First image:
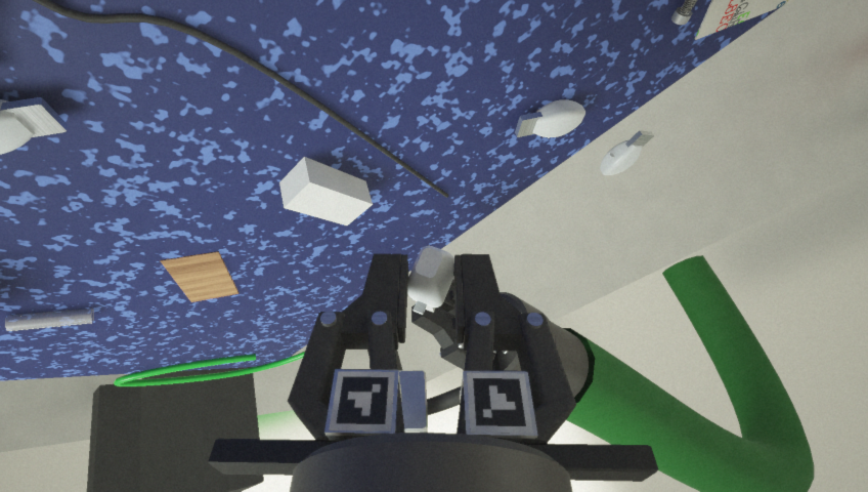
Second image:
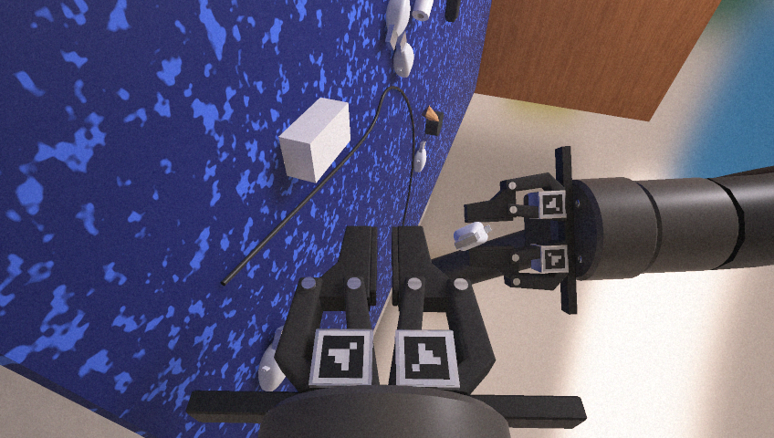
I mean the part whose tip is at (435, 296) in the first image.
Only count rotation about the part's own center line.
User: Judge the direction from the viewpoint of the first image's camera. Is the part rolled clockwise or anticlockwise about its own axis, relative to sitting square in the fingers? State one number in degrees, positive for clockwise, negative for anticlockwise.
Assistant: 22.0
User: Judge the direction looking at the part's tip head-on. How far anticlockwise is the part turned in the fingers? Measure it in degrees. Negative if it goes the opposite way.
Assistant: 22.0
